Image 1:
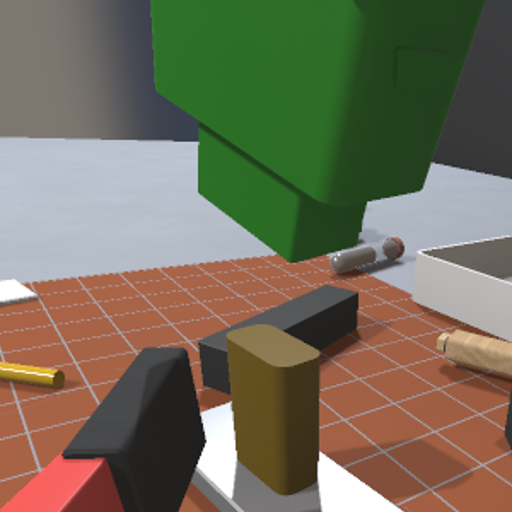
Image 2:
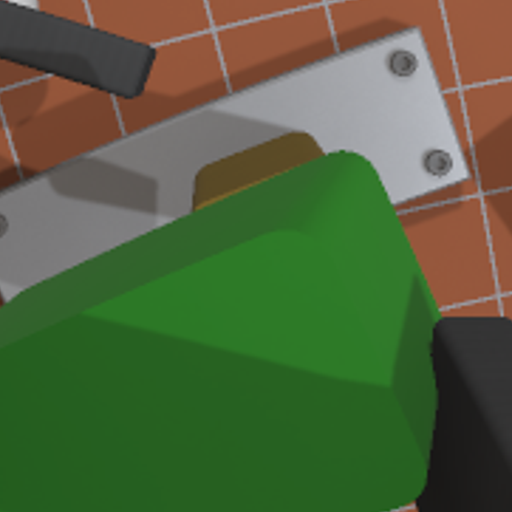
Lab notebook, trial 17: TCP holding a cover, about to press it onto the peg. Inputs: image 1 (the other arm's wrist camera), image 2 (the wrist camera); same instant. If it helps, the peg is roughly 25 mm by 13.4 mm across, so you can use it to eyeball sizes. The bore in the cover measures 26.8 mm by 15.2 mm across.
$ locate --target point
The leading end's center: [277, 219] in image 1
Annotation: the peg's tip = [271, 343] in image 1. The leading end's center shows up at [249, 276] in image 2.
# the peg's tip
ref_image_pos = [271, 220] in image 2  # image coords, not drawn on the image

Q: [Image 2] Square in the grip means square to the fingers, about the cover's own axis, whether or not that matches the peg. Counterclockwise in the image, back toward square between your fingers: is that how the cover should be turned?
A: No
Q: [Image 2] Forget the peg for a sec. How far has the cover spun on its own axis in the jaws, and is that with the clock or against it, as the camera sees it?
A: 28 degrees against the clock
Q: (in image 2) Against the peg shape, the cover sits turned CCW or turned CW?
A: CCW
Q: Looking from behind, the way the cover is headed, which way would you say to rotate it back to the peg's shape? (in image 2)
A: Clockwise.
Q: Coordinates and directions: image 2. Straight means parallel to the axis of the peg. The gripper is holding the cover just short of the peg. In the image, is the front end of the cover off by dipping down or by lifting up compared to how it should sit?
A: up
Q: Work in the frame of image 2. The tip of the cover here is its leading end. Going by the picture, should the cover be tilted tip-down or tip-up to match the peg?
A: tip-down
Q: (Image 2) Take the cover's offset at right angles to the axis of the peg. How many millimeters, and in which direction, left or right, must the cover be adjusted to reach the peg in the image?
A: 4.6 mm, right
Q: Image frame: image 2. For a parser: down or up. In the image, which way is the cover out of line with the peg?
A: down
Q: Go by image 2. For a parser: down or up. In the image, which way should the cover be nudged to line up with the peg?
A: up
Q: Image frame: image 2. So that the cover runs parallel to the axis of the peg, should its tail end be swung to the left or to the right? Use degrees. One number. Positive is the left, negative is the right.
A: -16
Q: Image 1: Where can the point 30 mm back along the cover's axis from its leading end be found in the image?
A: [299, 49]
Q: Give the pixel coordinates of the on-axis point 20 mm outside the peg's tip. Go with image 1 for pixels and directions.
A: [268, 260]
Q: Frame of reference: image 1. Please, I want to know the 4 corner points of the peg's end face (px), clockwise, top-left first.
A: [219, 333], [265, 322], [326, 354], [279, 370]
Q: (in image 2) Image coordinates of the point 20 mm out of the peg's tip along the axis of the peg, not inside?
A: [279, 250]
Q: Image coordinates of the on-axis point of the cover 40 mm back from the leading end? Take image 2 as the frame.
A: [148, 415]
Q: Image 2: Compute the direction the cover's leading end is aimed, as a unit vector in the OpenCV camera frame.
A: [0.28, -0.48, 0.83]
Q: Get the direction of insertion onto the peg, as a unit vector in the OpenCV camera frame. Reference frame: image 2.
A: [0.01, -0.42, 0.91]
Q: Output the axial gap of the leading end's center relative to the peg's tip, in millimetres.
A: 29.7 mm
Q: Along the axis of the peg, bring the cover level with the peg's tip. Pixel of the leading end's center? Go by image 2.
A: [242, 227]
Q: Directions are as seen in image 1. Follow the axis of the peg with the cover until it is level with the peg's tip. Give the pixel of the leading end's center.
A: [281, 351]
